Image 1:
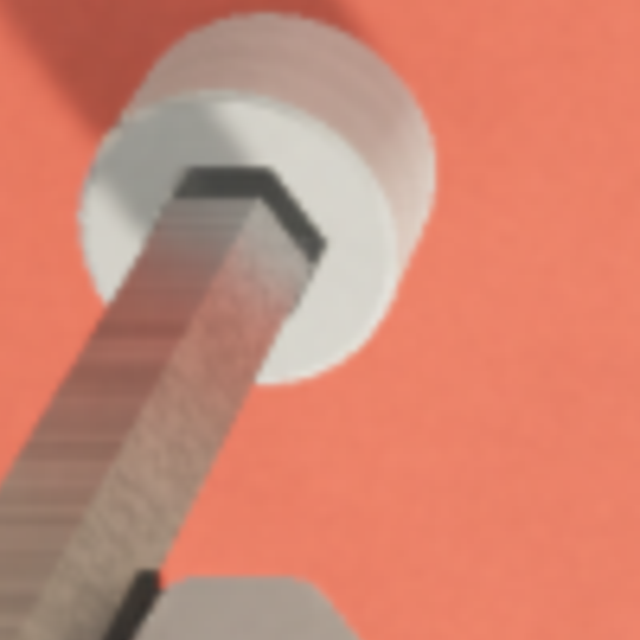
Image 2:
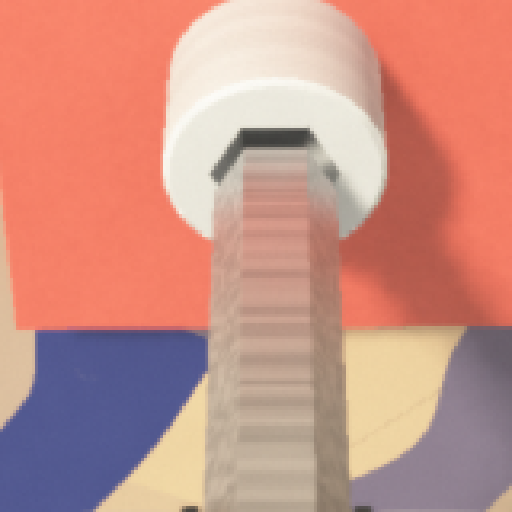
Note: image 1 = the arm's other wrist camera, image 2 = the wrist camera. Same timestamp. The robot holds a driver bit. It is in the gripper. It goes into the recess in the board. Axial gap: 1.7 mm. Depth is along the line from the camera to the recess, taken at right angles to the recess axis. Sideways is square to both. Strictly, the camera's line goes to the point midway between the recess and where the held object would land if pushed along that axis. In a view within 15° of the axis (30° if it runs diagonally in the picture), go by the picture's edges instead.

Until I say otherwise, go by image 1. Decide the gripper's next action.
It's lined up and straight, so guide it straight in.
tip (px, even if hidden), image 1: (228, 263)
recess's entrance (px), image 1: (236, 243)
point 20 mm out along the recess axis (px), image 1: (127, 438)
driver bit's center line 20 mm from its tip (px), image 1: (118, 462)
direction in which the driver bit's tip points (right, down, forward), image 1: [0.00, -0.51, 0.86]
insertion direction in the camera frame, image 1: [0.00, -0.51, 0.86]
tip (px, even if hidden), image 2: (275, 187)
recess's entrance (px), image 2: (275, 173)
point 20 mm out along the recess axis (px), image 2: (277, 389)
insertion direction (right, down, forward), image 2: [0.00, -0.60, 0.80]
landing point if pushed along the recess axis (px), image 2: (275, 171)
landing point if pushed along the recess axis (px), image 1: (236, 248)
